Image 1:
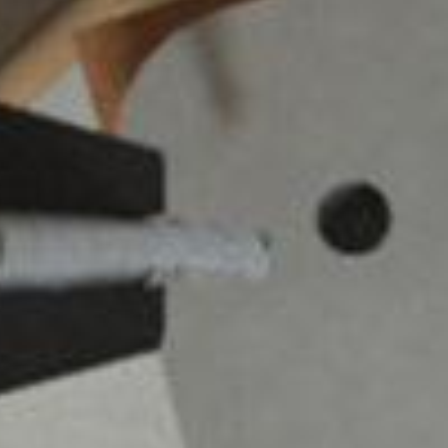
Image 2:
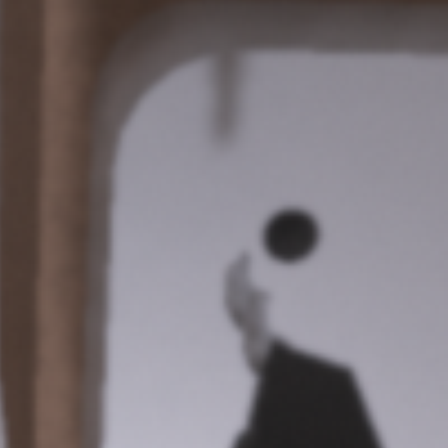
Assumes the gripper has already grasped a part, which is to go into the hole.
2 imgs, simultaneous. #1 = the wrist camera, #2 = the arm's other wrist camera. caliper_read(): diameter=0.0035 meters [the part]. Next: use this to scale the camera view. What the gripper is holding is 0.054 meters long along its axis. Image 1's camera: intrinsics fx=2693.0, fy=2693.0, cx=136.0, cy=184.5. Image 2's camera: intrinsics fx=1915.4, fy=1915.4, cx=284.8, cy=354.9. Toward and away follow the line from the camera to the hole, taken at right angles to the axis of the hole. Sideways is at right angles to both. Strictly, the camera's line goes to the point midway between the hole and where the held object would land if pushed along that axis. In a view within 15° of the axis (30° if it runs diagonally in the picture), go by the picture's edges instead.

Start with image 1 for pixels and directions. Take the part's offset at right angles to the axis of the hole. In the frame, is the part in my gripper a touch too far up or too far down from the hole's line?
down
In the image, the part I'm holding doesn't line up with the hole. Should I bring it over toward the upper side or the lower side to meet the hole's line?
upper
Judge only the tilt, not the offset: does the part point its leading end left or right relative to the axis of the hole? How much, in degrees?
right, 1°
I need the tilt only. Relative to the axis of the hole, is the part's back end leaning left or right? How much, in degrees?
left, 1°
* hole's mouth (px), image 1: (353, 218)
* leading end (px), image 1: (254, 251)
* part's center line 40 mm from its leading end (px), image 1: (59, 249)
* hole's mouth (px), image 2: (291, 236)
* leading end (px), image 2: (236, 271)
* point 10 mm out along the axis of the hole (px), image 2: (316, 282)
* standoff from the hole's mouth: 6.1 mm
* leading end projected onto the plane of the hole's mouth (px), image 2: (224, 243)
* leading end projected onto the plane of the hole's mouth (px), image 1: (274, 251)
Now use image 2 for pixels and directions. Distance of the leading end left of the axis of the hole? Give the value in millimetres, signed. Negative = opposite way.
4.9
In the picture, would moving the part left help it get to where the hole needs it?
No
